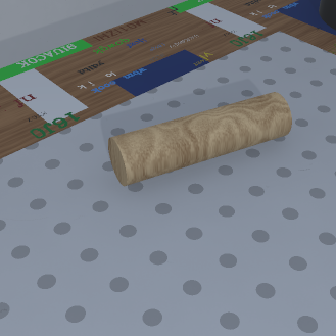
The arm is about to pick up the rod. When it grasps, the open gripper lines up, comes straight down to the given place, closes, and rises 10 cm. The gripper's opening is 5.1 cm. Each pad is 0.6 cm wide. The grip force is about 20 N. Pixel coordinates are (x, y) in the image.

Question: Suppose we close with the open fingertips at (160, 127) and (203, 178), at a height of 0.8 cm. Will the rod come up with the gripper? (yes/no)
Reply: yes
